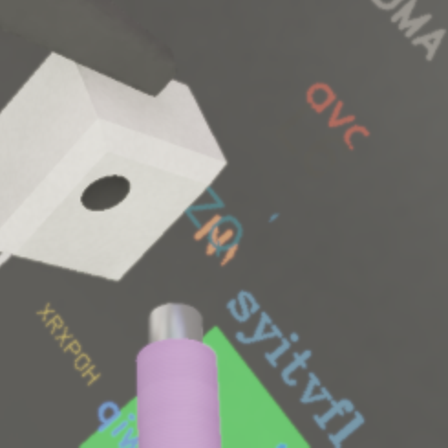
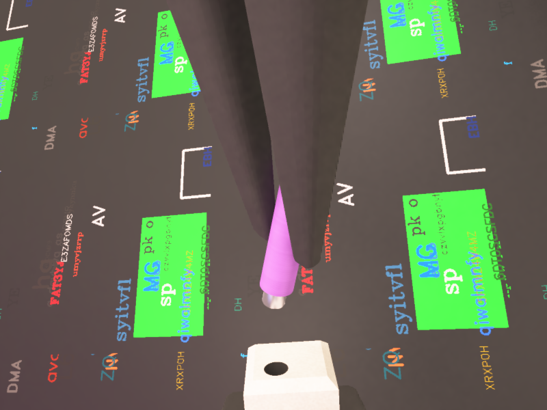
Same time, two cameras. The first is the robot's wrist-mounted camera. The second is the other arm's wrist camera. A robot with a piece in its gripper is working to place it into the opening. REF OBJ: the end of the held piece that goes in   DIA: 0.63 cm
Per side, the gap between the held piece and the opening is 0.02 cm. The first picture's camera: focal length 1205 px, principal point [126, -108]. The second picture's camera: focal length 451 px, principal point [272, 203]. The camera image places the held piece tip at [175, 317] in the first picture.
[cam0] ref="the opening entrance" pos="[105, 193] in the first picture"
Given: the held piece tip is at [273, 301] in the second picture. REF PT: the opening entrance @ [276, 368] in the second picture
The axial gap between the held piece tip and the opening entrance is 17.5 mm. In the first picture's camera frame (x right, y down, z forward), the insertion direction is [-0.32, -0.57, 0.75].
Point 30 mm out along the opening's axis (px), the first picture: [191, 407]
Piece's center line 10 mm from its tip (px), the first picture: [178, 400]
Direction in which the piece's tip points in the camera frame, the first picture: [0.00, -0.63, 0.77]
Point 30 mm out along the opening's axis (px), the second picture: [268, 263]
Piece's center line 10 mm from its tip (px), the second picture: [279, 271]
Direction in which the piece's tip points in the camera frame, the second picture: [-0.17, 0.89, 0.42]
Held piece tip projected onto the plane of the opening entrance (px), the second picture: [277, 360]
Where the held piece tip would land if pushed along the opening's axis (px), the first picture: [127, 202]
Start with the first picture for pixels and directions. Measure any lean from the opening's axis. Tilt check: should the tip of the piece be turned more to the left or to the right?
left
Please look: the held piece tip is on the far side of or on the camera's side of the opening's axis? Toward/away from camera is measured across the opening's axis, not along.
Far side
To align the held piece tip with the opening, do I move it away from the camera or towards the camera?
Towards
